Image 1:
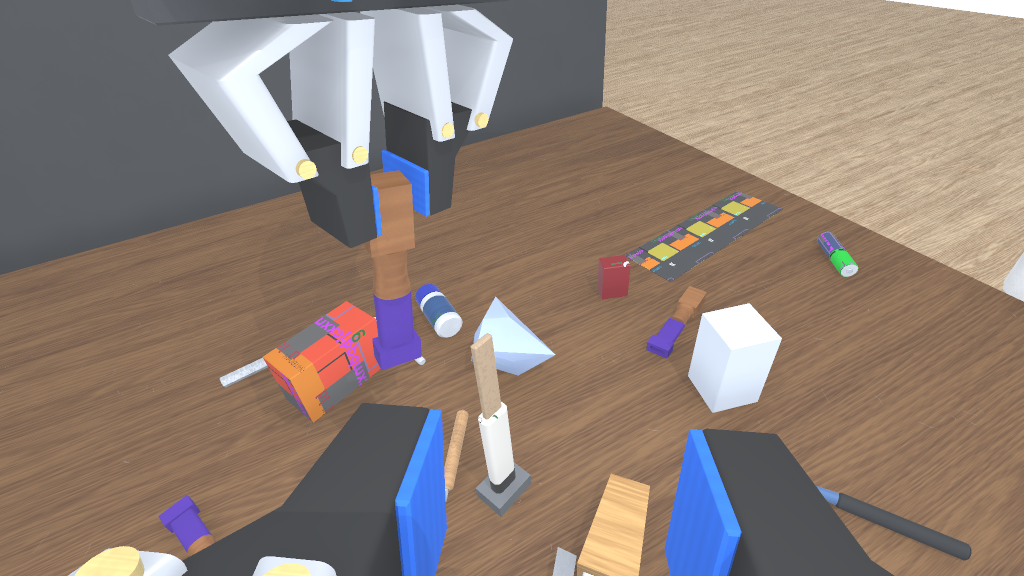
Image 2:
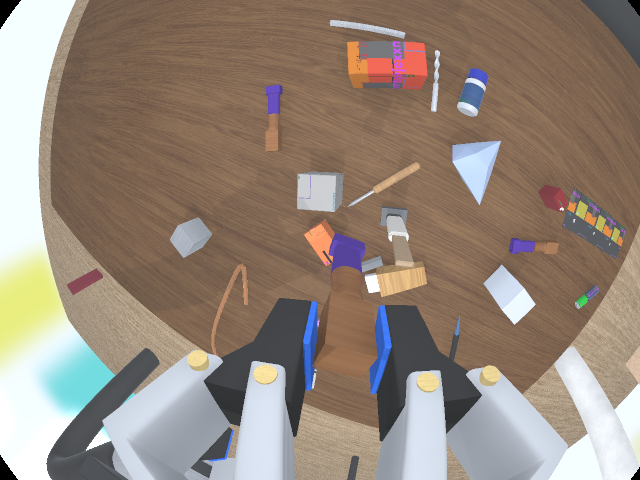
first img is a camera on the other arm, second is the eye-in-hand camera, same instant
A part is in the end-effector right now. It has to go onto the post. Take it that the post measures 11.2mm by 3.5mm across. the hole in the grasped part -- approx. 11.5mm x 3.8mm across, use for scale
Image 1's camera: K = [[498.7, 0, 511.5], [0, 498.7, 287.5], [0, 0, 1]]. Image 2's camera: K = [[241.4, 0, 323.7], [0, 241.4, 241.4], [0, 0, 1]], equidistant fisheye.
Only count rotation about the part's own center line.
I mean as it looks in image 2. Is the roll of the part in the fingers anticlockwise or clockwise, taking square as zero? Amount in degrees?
18° clockwise

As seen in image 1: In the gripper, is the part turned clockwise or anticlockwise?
Clockwise

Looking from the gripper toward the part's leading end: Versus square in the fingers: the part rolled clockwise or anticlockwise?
Clockwise

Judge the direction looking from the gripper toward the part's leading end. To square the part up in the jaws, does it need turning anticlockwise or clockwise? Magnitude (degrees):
18° anticlockwise
